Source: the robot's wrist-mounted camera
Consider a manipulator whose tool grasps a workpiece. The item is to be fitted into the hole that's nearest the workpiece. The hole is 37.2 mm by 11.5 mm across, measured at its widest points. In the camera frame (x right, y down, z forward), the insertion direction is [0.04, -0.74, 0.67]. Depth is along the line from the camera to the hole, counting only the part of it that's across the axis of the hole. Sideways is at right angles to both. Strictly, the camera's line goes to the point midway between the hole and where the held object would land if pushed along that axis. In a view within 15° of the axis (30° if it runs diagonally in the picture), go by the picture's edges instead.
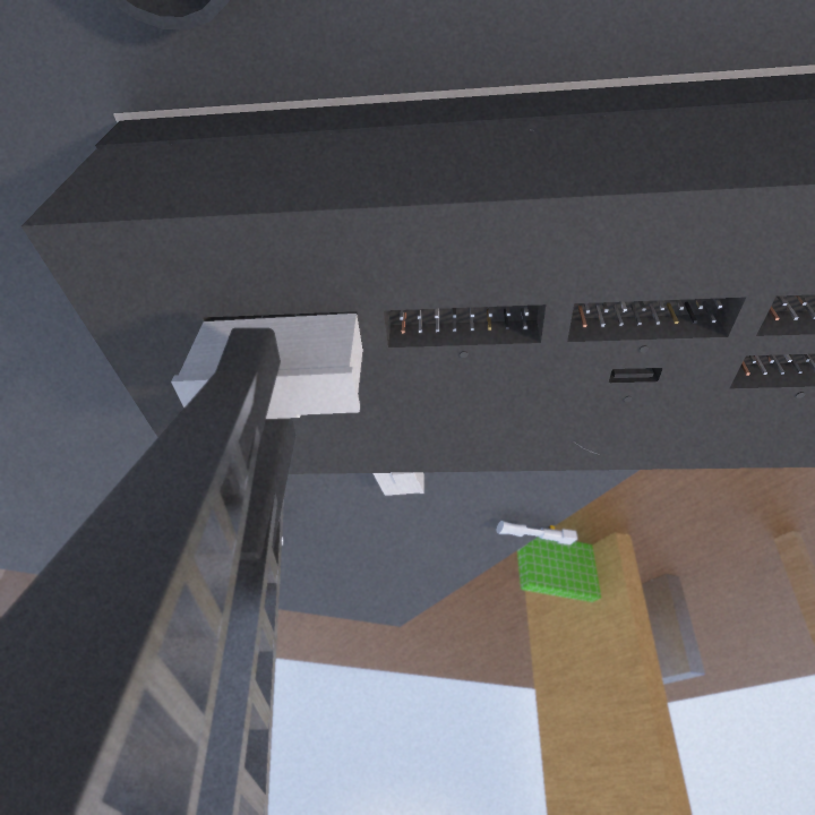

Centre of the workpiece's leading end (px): (284, 335)
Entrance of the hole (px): (284, 333)
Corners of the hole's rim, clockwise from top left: (202, 317), (356, 311), (363, 348), (218, 353)
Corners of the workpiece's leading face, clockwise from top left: (203, 321), (356, 312), (362, 349), (218, 356)
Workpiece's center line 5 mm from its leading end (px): (281, 348)
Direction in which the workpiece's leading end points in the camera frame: [0.01, -0.70, 0.71]
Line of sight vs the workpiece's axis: 39°
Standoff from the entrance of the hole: 0.9 mm
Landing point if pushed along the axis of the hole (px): (285, 332)
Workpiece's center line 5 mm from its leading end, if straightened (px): (280, 349)
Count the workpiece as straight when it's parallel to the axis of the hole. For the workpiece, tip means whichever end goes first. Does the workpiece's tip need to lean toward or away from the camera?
It needs to lean toward the camera.
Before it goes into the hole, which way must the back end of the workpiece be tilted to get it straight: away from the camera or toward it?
The back end must be tilted 4° away from the camera.
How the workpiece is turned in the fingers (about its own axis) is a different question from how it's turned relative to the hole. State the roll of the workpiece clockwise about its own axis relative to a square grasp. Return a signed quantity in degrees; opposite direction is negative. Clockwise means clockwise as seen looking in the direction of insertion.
-4
